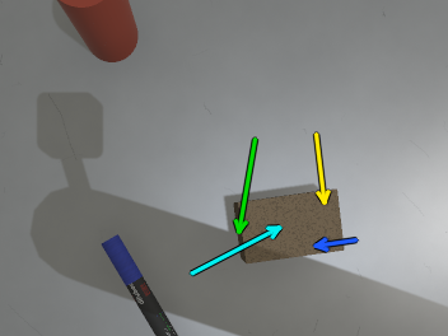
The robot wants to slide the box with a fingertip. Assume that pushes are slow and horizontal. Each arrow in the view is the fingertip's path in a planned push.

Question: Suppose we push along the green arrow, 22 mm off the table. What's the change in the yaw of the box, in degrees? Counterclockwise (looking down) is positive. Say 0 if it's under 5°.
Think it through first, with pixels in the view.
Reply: The push goes from [255, 139] to [239, 231].
In the view, it goes mostly down.
The center of mass is at [285, 225].
The push's line passes left of the center of mass.
Pushing down, left of the center of mass, turns it counterclockwise.
Answer: 33
